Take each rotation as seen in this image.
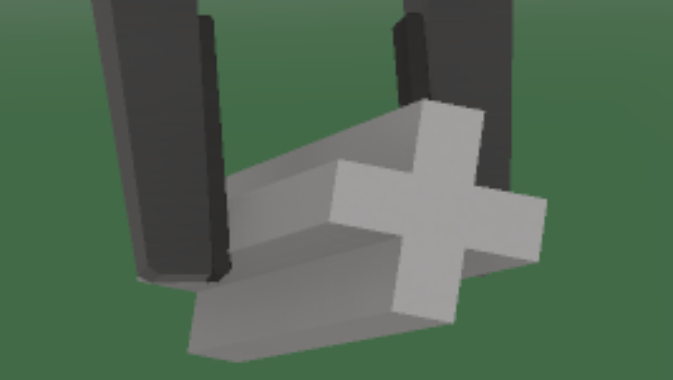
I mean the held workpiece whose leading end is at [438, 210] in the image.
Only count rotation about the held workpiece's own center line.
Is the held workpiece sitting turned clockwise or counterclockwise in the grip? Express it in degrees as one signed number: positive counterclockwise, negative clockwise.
-12
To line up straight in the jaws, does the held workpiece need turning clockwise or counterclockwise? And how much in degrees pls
Counterclockwise, 12°
